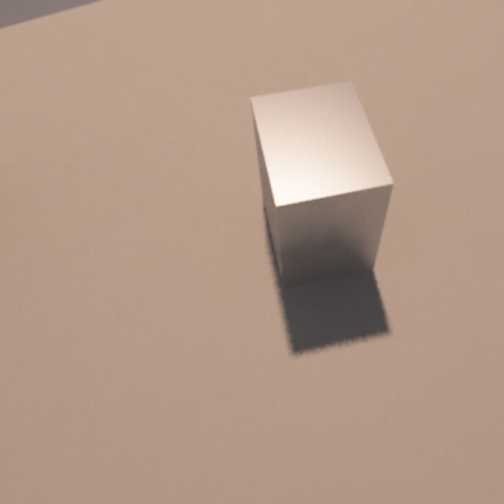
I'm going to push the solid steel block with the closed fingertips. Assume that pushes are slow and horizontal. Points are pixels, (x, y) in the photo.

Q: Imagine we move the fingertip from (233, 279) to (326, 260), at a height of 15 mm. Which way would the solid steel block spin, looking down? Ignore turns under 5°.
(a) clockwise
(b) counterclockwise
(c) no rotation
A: b
